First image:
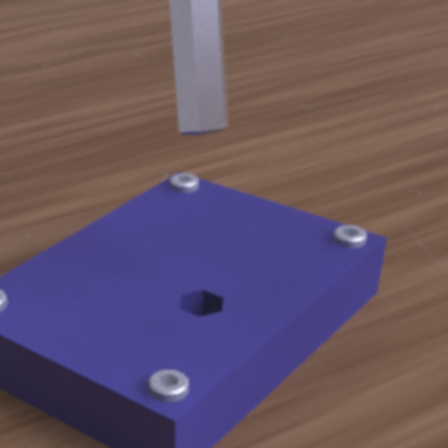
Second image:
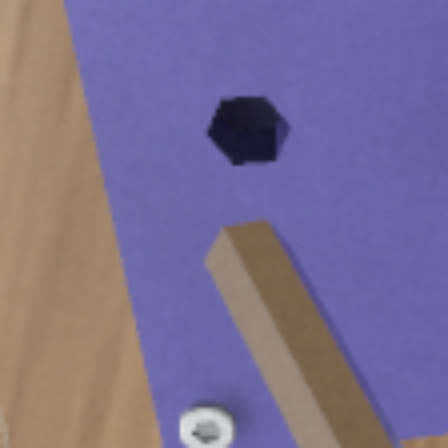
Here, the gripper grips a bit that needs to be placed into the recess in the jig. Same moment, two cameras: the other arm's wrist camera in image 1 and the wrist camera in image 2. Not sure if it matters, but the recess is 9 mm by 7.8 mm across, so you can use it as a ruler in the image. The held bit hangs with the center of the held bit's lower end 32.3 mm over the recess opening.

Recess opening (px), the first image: [201, 303]
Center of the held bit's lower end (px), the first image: [204, 132]
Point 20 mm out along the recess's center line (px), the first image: [205, 201]
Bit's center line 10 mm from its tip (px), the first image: [199, 64]
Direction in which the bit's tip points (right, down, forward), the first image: [0.10, 0.94, 0.34]
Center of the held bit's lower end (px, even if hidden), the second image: [246, 250]
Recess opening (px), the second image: [248, 130]
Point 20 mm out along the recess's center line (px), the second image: [248, 206]
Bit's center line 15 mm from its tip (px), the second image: [295, 342]
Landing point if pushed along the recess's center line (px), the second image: [247, 122]
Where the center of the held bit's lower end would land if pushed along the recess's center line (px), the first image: [198, 305]
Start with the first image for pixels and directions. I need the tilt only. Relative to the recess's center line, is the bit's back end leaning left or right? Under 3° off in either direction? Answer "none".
Left
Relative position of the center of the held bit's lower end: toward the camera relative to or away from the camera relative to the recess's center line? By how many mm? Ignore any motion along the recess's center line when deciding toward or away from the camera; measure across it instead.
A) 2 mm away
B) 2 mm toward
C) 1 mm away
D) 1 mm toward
D
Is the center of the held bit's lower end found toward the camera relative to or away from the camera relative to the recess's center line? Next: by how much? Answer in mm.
1 mm toward
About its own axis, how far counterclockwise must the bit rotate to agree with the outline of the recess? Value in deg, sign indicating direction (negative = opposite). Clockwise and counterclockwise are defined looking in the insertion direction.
4
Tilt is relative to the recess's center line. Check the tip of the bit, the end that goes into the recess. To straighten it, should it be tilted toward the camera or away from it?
Away from it
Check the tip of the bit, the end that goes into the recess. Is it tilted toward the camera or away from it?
Toward the camera
